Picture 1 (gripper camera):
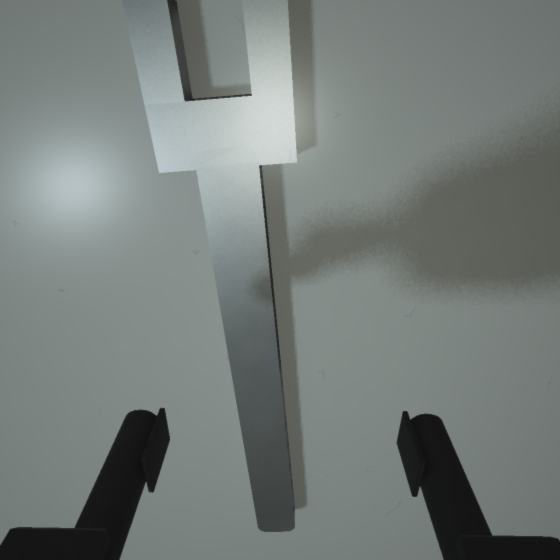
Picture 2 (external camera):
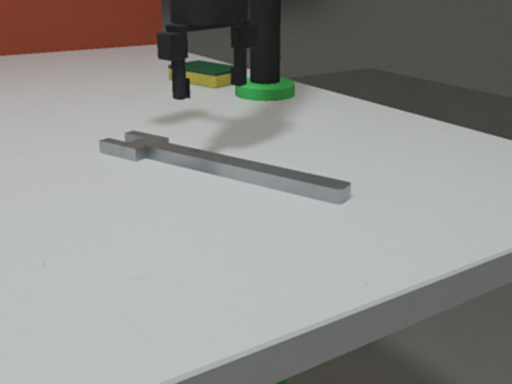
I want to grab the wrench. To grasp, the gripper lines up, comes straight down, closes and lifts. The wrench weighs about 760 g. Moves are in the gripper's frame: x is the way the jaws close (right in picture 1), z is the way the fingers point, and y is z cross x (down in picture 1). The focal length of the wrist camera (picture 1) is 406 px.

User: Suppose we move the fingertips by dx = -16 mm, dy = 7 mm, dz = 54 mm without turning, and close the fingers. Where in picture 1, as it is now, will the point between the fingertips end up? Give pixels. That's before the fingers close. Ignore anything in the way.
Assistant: (247, 338)

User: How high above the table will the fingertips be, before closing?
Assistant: 19 mm

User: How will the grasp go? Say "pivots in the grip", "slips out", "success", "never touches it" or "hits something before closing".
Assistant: never touches it

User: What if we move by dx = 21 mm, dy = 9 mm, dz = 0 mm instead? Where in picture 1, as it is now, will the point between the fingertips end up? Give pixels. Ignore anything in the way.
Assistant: (347, 446)

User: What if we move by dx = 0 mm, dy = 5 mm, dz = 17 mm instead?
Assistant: (283, 396)

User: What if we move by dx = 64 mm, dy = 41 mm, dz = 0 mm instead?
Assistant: (462, 511)

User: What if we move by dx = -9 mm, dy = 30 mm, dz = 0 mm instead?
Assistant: (257, 488)

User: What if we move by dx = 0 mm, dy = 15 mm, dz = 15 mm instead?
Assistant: (283, 422)

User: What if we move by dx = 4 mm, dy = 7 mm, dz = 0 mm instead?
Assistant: (297, 440)
